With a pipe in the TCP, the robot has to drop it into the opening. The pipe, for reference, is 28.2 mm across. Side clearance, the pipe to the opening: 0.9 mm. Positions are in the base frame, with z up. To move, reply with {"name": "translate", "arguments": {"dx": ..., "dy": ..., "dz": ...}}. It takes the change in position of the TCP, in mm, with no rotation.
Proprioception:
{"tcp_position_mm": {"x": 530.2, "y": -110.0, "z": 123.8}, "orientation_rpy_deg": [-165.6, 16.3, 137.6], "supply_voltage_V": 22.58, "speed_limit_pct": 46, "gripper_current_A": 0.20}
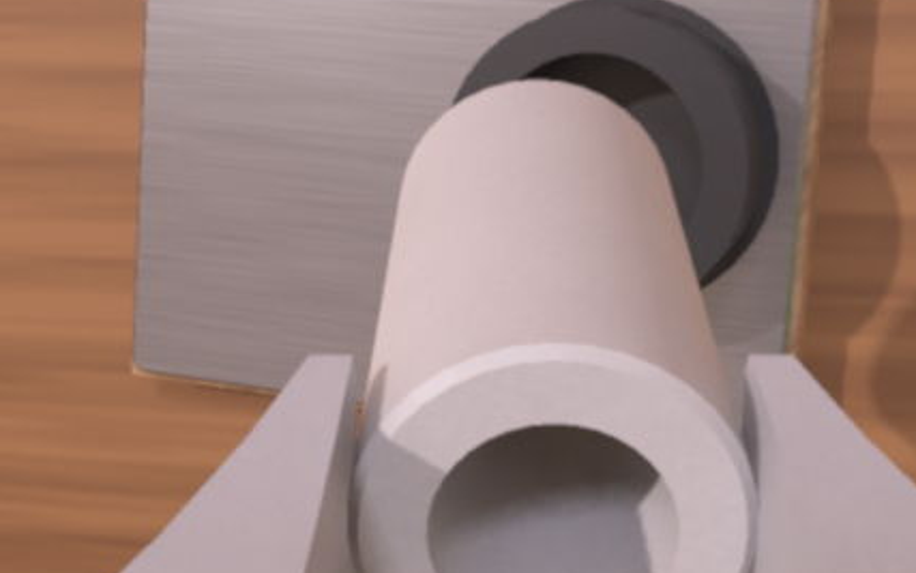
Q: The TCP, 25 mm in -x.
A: {"name": "translate", "arguments": {"dx": -25.0, "dy": 0.0, "dz": 0.0}}
